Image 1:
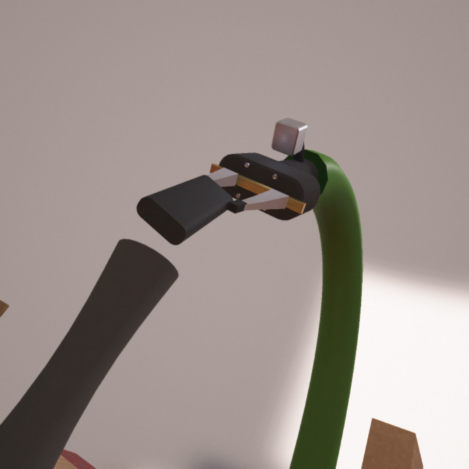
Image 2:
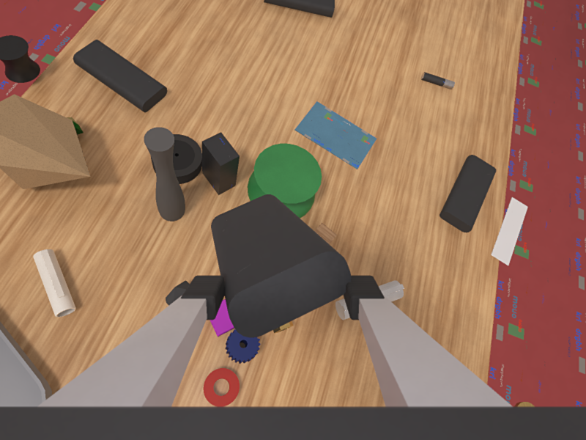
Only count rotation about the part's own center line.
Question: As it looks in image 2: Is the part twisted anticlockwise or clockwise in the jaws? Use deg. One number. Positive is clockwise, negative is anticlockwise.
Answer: -21
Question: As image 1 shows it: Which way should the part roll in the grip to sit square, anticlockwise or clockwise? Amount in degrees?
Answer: 21 degrees anticlockwise
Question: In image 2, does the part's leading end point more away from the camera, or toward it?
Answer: away
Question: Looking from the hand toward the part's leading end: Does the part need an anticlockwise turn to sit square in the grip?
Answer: no
